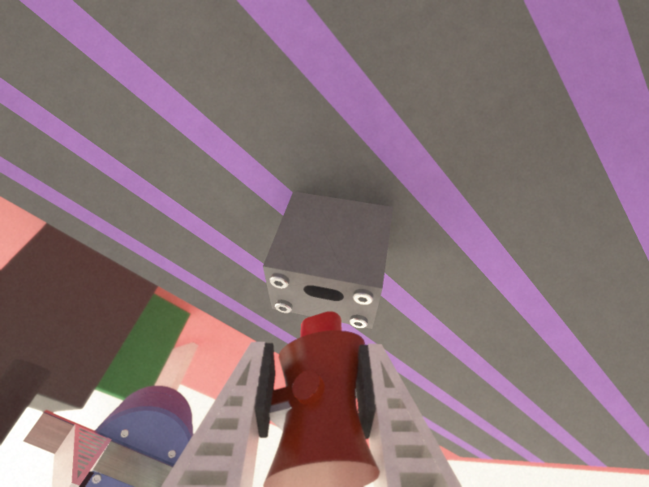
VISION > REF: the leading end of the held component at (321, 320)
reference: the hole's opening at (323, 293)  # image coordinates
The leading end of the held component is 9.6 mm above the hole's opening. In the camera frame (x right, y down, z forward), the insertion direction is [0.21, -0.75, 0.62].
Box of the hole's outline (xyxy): [303, 285, 343, 301]
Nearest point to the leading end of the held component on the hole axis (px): (317, 318)
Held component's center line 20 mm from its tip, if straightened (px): (306, 381)
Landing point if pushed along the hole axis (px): (327, 296)
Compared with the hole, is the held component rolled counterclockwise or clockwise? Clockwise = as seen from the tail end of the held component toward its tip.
Counterclockwise
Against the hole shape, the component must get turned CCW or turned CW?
CW
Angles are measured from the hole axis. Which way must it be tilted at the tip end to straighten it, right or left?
right
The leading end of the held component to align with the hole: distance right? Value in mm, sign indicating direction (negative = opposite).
-1.4
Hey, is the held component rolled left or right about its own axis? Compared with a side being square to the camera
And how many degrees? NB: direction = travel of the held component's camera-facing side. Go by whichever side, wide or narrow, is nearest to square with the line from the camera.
25 degrees left
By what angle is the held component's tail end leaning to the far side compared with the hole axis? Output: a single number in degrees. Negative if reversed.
-16
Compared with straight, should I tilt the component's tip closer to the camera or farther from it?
Closer to the camera.
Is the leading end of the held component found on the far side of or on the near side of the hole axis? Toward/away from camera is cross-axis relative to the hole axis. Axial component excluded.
Far side
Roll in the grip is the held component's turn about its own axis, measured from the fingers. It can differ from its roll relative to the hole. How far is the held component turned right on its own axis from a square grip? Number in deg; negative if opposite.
-26
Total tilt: 19 degrees
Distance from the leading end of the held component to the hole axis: 2.0 mm
